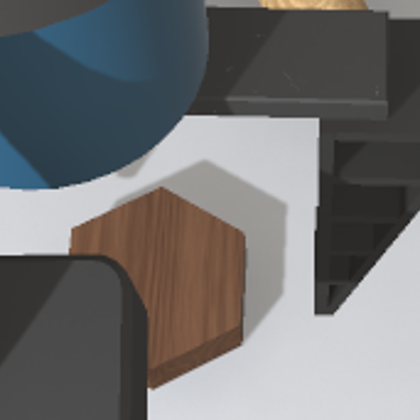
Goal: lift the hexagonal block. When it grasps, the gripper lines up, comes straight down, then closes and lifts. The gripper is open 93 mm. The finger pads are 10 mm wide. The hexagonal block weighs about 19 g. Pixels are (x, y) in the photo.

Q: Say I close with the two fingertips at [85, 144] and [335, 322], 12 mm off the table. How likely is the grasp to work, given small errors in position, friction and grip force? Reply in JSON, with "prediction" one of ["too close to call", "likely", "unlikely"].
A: {"prediction": "too close to call"}
